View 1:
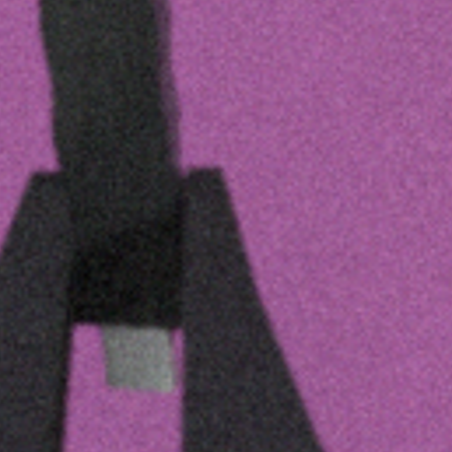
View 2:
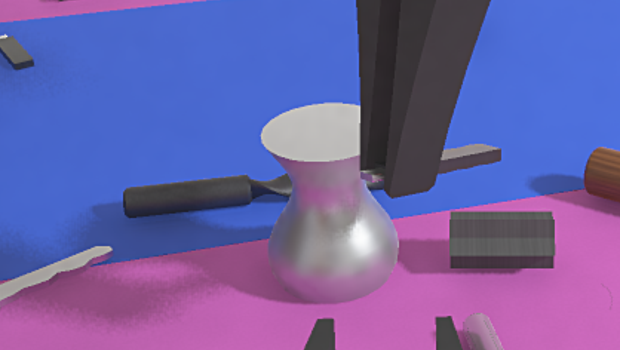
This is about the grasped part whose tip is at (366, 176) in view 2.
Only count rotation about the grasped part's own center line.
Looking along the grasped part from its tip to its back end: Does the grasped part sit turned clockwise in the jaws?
no
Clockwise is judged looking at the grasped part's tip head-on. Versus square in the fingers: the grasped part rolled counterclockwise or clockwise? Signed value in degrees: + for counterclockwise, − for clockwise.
13
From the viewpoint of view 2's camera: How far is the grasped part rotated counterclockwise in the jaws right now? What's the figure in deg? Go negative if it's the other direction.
13
